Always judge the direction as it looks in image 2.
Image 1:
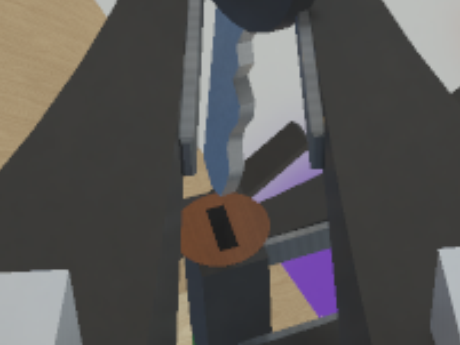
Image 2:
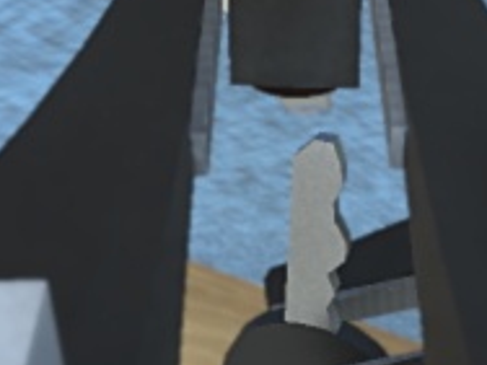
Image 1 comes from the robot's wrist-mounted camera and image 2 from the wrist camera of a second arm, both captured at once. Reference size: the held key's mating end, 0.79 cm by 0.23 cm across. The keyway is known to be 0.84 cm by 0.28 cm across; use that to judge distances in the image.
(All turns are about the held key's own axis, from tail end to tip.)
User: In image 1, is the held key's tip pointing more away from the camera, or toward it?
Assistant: away

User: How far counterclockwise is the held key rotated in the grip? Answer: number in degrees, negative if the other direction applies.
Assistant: -31

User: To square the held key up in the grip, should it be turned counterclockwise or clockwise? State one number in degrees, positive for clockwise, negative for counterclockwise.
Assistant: -31
